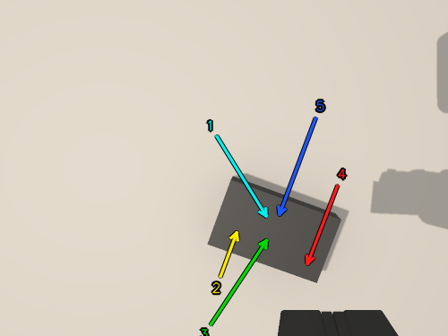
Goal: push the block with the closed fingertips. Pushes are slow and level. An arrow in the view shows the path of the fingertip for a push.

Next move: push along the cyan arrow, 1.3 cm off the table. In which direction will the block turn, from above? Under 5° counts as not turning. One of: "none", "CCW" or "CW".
CCW
